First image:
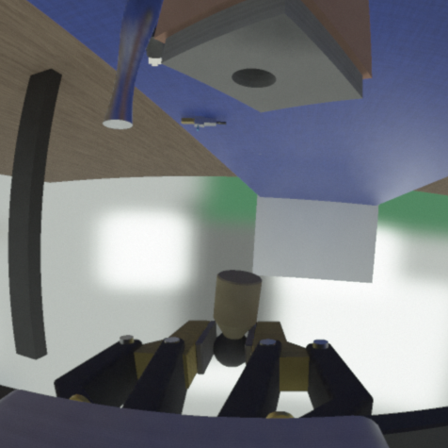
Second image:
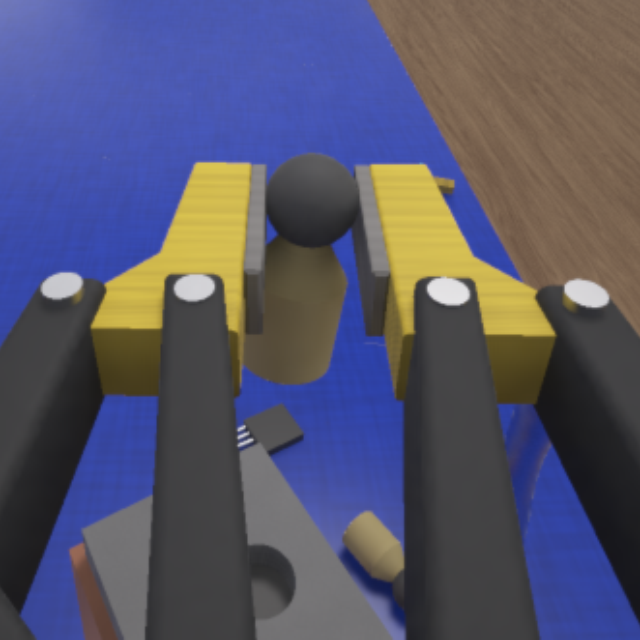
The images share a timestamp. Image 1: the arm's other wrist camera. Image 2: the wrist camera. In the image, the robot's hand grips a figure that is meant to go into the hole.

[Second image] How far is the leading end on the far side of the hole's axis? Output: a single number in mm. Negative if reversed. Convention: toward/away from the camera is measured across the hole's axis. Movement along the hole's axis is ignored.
0
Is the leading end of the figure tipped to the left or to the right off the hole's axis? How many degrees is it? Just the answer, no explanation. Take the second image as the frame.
3.9° left
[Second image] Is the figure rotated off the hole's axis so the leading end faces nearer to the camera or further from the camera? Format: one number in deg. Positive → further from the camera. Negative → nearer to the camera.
-9.6
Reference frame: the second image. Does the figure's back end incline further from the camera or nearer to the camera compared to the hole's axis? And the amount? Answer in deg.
9.6° further
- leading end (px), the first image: [239, 276]
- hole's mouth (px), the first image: [253, 78]
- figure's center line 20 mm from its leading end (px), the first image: [233, 328]
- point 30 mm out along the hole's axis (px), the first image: [247, 156]
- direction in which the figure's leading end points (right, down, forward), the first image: [0.14, -0.95, -0.28]
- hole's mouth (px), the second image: [259, 580]
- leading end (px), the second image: [282, 354]
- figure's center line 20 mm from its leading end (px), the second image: [302, 249]
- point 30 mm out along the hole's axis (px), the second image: [267, 500]
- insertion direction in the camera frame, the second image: [-0.05, 0.84, 0.54]
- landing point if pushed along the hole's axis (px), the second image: [259, 580]
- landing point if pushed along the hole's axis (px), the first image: [254, 78]
